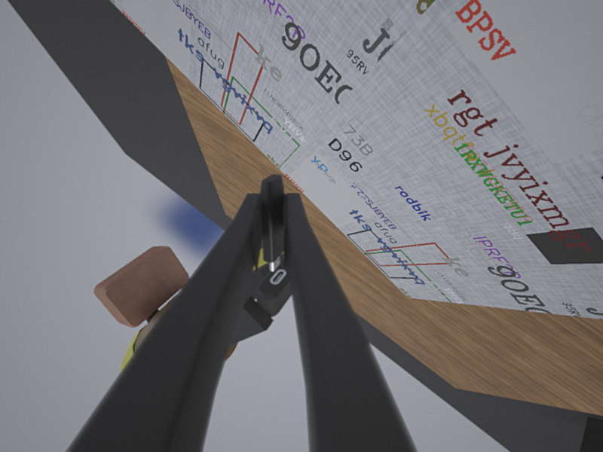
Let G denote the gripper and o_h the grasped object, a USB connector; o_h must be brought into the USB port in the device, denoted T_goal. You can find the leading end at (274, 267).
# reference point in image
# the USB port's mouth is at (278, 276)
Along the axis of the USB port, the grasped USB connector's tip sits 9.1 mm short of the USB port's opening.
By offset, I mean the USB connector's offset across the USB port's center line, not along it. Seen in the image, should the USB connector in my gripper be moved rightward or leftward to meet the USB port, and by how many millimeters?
Rightward, 1.5 mm
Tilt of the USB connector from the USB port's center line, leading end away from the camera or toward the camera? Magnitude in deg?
Toward, 11°
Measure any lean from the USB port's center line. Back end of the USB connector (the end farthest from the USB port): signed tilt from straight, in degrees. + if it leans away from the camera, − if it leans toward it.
11°
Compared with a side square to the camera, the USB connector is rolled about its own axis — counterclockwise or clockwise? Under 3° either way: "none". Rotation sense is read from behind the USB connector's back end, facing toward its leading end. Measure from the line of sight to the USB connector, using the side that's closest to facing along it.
Clockwise
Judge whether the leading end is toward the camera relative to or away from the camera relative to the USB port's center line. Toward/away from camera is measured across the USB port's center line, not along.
Toward
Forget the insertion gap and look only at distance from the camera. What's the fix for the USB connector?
Move it away from the camera.
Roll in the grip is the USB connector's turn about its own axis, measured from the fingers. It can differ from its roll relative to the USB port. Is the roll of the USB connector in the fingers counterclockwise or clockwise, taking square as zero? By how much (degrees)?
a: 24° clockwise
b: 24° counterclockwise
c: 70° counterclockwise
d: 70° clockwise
a
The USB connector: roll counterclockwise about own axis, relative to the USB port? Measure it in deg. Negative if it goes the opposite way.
7
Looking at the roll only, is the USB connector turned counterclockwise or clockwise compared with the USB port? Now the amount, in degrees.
Counterclockwise, 7°
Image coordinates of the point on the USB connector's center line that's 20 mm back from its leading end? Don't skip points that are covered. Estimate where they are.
(273, 231)
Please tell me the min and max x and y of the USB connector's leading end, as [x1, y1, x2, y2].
[269, 262, 279, 271]
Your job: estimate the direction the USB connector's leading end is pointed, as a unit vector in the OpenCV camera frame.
[-0.01, 0.90, 0.43]
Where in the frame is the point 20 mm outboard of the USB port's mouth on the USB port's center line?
(277, 247)
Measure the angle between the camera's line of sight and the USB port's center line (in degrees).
43°
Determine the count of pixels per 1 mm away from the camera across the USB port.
1.4
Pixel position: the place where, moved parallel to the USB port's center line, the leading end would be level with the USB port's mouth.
(275, 279)
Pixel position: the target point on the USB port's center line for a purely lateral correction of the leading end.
(277, 264)
